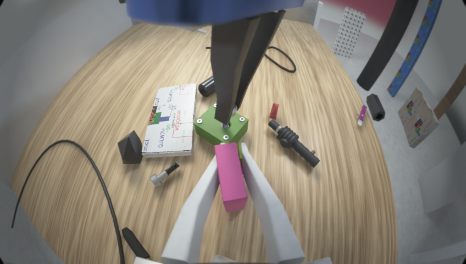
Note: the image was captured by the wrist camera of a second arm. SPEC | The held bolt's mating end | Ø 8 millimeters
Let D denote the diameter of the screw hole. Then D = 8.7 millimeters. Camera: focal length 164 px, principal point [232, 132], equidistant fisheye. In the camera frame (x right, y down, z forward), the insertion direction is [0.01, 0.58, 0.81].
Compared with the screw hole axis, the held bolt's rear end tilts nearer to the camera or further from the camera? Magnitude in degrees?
Can't tell exactly from this view: probably between 35° nearer and 18° further. A closer look or another angle would help.

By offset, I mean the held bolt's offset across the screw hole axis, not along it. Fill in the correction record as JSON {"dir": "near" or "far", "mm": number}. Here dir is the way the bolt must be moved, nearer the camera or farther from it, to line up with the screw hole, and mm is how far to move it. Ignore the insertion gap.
{"dir": "far", "mm": 3.1}

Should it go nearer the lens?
No

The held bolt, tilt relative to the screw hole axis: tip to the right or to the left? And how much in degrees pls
Can't tell exactly from this view: probably between 45° left and 8° right. A closer look or another angle would help.
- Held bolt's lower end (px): [224, 126]
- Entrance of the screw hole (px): [226, 124]
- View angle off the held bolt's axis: 32°
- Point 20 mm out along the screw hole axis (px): [225, 112]
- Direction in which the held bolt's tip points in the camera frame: [-0.16, 0.49, 0.86]
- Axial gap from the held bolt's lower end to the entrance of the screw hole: 0.8 mm
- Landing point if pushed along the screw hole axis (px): [224, 126]
